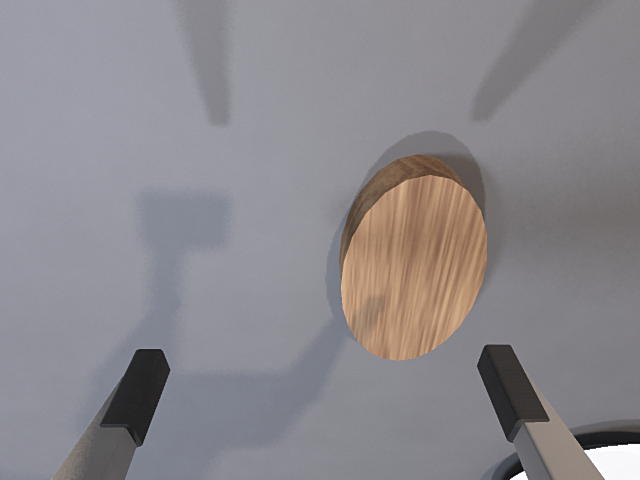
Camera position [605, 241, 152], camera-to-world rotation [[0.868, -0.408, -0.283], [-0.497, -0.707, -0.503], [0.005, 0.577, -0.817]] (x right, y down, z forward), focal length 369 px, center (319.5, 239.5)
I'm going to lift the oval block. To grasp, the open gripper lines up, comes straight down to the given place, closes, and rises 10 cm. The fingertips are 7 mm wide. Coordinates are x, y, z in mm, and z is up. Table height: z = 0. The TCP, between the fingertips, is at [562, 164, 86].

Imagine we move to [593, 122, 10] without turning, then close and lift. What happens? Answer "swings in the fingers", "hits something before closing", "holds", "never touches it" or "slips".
holds

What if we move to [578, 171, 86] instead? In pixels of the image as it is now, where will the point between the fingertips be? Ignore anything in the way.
[362, 322]

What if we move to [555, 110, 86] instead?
[377, 445]

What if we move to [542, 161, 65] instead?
[275, 329]

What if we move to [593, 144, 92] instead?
[455, 378]
